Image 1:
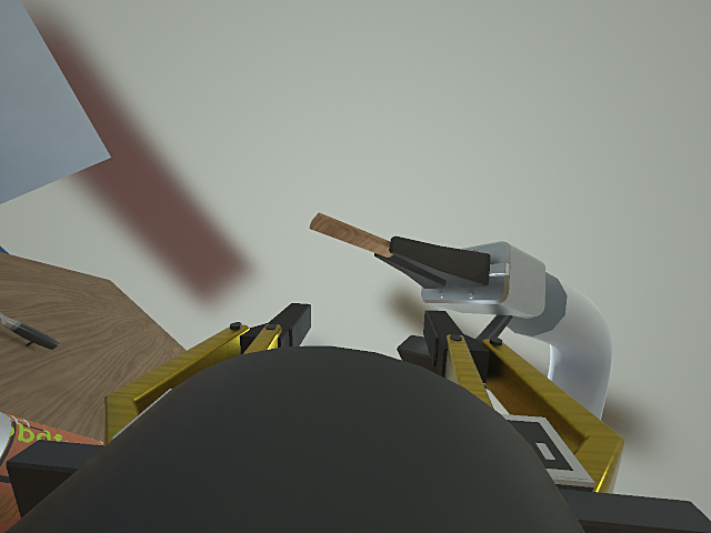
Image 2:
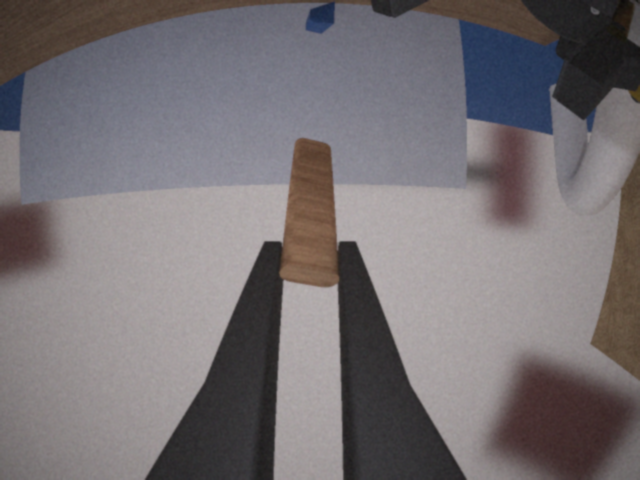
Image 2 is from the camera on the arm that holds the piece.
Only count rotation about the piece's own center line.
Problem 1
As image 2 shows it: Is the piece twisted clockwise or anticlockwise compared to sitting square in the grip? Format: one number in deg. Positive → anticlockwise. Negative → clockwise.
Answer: -16
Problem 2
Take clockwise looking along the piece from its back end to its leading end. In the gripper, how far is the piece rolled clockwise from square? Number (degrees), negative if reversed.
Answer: +16
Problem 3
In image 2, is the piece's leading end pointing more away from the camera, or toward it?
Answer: away
